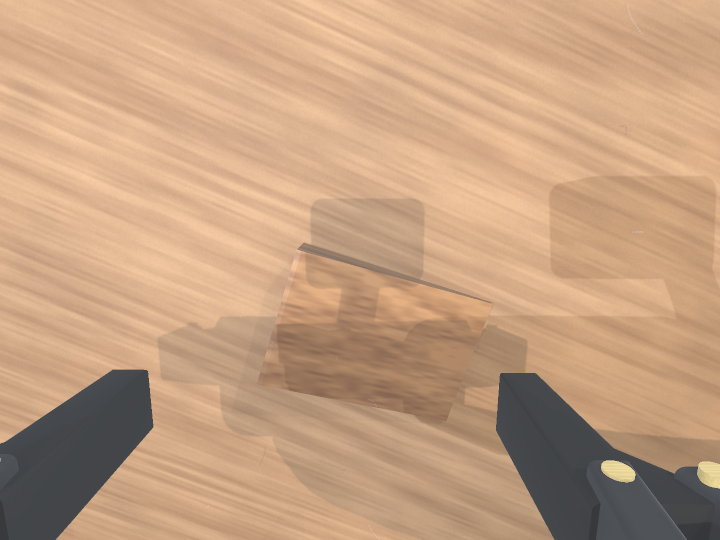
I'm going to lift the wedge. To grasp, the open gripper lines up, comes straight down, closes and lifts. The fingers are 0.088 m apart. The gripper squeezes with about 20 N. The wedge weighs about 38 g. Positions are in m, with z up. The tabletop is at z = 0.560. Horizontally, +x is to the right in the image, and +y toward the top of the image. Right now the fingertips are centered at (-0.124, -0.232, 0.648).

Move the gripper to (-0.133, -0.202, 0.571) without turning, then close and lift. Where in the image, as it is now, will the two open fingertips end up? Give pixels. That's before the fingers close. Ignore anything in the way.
(213, 242) and (426, 243)

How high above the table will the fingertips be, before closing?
0.011 m

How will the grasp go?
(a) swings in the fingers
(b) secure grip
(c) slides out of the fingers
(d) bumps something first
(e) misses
c

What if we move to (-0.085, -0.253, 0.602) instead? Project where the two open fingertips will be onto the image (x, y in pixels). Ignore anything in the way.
(324, 393) and (564, 395)

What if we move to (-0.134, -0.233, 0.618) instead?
(167, 357) and (440, 360)

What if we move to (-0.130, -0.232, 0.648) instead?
(128, 401) and (474, 404)
